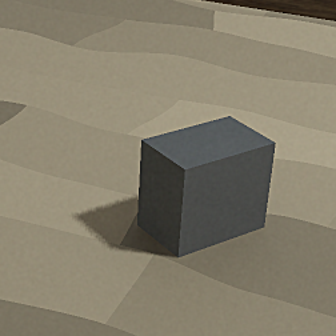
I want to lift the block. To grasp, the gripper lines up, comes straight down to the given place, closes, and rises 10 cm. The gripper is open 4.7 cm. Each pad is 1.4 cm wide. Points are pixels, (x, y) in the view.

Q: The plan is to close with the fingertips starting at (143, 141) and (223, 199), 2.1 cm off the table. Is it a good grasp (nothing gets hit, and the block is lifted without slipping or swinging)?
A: Yes.
